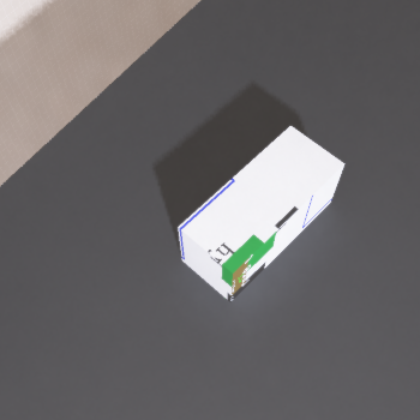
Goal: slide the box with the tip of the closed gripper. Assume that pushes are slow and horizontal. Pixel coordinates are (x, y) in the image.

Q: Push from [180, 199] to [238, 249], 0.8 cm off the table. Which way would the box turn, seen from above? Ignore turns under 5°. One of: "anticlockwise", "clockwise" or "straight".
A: anticlockwise
